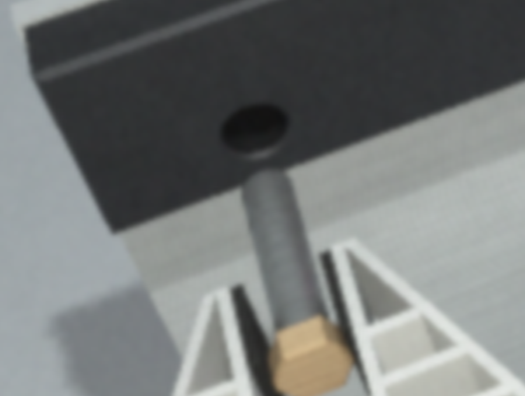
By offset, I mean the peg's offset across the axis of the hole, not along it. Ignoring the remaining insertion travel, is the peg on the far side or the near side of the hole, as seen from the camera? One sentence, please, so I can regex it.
It is on the near side.
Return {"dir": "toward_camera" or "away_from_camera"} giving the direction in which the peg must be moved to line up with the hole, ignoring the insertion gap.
{"dir": "away_from_camera"}
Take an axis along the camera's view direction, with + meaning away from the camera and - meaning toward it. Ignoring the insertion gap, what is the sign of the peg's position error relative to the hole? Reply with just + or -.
-
